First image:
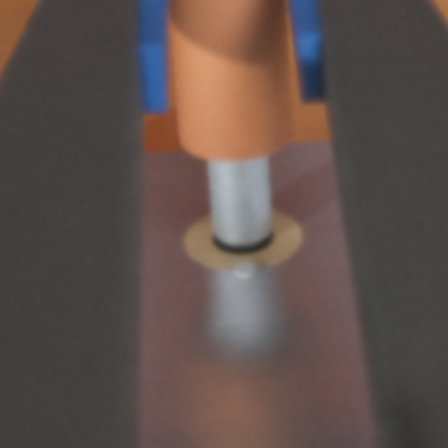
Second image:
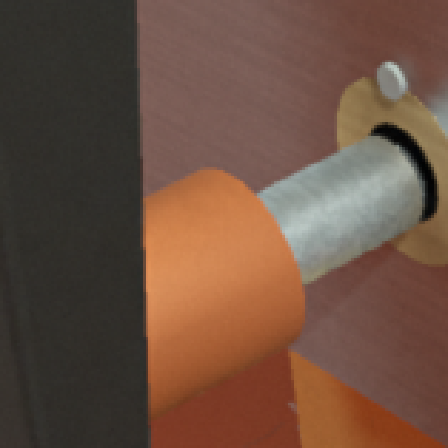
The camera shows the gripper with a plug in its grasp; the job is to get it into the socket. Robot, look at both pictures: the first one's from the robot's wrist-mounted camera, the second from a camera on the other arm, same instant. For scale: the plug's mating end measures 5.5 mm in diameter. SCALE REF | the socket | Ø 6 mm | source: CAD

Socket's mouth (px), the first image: (243, 238)
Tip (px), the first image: (243, 236)
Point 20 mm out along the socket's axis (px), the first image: (230, 48)
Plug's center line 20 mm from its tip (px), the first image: (230, 45)
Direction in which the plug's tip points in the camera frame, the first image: [0.07, 0.90, 0.44]
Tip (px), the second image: (401, 176)
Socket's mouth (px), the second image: (403, 172)
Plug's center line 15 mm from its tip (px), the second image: (182, 290)
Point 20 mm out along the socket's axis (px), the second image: (107, 327)
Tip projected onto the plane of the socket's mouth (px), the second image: (403, 175)
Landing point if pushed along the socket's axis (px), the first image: (243, 237)
